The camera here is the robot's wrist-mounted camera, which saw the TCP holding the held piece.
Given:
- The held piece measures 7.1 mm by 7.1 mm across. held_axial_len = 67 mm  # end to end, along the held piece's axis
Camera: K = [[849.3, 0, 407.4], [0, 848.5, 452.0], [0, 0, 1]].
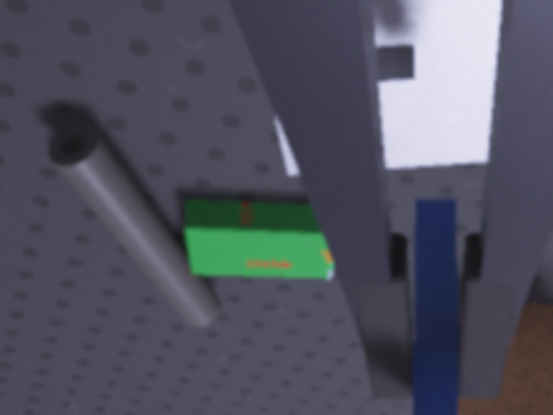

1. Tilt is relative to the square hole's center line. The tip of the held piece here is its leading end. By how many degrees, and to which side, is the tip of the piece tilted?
5° to the right
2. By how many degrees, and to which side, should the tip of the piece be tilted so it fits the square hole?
5° to the left
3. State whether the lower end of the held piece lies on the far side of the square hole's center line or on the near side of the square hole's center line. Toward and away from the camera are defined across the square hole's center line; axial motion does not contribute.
far side
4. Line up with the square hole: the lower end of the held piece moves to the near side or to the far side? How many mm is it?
near side, 7.6 mm
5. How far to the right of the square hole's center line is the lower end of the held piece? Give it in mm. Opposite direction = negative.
+5.5
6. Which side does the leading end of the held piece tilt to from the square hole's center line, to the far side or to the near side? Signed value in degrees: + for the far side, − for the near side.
-6
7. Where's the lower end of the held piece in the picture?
(435, 210)
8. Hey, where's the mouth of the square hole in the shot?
(392, 63)
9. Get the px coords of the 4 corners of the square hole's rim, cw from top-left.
(368, 46), (414, 43), (415, 79), (371, 83)
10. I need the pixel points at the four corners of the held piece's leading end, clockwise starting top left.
(415, 199), (456, 199), (455, 221), (415, 222)
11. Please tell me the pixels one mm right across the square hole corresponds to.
5.6
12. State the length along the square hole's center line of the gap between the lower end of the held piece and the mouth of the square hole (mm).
27.1 mm
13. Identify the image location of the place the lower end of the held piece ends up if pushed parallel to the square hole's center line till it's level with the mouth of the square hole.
(425, 93)
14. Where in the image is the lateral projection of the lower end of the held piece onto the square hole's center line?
(401, 184)
